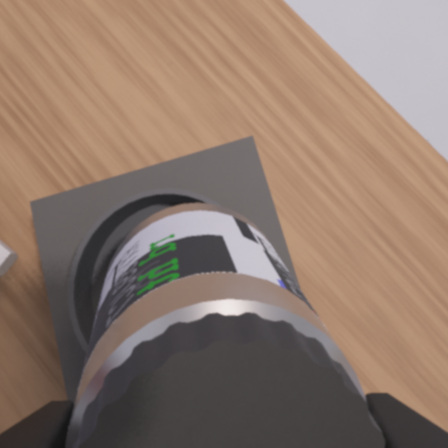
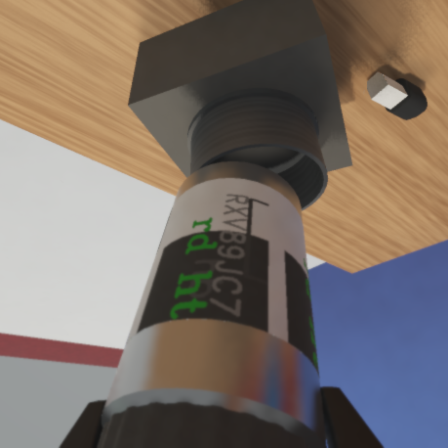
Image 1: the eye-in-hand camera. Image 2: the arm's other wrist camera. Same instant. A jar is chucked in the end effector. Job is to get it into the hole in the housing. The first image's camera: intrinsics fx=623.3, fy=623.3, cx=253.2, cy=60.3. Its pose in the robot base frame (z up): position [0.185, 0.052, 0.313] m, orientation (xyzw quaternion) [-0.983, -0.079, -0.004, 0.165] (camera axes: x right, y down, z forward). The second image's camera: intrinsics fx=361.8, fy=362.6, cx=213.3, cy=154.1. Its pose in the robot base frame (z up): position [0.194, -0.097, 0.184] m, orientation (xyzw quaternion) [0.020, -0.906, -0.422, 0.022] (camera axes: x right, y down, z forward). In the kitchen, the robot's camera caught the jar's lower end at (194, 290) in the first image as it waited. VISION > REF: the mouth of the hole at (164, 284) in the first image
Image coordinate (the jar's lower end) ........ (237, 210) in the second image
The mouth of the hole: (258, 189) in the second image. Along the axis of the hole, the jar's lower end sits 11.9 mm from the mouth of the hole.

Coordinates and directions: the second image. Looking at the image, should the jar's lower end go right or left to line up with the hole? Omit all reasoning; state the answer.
right
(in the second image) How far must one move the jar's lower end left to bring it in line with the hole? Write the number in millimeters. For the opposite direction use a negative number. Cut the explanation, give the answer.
-10.8
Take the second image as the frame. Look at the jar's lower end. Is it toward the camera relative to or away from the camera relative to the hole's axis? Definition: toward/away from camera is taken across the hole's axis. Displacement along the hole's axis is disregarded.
toward
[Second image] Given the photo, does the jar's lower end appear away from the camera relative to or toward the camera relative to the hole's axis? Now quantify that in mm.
toward, 1.7 mm
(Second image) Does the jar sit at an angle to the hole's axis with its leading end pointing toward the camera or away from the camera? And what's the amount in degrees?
away, 18°
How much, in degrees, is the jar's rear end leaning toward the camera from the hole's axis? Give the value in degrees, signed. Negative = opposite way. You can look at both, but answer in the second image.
18
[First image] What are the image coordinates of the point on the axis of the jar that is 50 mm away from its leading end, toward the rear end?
(206, 360)
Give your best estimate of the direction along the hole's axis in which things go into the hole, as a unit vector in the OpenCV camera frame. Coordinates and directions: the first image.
[-0.03, 0.32, 0.95]
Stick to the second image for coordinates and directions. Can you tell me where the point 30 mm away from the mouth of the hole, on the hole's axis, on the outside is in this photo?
(265, 247)
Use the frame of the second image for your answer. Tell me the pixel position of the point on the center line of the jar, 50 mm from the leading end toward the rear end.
(225, 309)
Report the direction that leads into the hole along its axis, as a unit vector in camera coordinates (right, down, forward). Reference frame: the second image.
[-0.02, -0.77, 0.64]
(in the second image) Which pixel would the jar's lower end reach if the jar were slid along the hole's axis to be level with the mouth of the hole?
(235, 189)
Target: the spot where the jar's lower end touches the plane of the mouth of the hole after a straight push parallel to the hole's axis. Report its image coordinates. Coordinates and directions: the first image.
(196, 289)
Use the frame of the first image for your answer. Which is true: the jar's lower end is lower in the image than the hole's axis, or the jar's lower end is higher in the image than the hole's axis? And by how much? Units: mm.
lower, 1.4 mm
